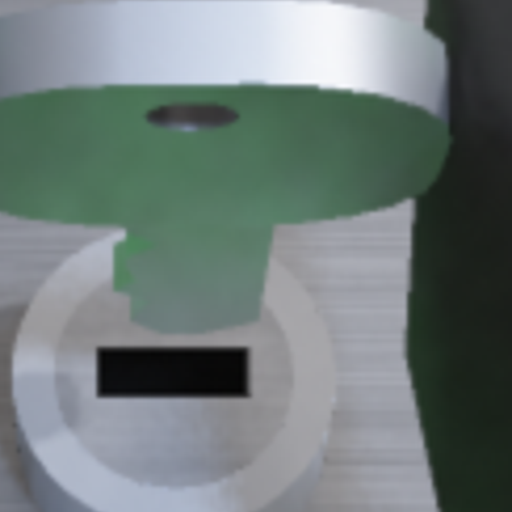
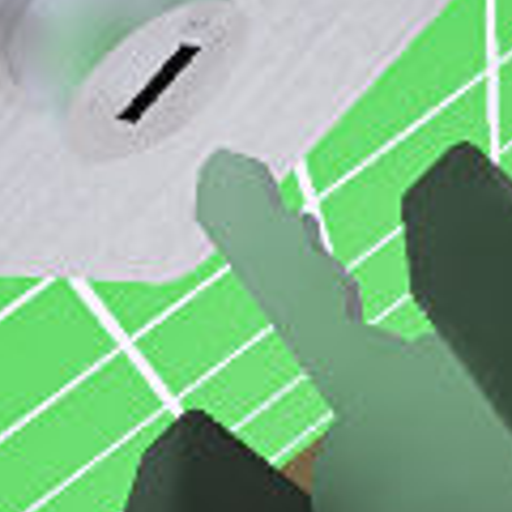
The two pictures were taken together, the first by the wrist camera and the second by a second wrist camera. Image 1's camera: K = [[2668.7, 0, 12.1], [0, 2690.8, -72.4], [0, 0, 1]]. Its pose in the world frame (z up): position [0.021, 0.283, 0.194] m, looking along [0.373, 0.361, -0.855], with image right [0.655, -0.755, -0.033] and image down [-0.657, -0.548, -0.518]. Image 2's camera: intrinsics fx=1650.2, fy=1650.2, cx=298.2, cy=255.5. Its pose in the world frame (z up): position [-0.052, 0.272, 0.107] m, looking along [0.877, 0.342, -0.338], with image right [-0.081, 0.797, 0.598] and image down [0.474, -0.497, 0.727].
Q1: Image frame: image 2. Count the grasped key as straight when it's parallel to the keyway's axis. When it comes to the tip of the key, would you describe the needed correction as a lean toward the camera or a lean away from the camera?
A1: Toward

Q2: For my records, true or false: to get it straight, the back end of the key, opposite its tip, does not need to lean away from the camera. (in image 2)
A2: False

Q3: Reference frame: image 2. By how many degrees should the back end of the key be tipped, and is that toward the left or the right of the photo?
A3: 2°, toward the right.

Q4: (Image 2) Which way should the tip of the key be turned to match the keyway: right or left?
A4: Left
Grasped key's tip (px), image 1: (181, 311)
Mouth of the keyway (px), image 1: (173, 372)
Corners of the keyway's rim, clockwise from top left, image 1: (97, 347), (249, 347), (250, 398), (97, 397)
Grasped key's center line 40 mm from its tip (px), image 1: (189, 107)
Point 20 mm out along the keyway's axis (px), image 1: (180, 234)
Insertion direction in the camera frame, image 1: [0.03, 0.52, 0.85]
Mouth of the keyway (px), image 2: (158, 83)
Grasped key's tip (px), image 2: (217, 160)
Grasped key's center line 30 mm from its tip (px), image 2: (407, 417)
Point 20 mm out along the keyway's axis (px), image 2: (292, 246)
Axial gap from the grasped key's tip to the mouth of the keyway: 9.4 mm
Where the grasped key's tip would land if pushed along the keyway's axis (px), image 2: (156, 86)
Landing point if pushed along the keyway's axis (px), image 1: (178, 372)
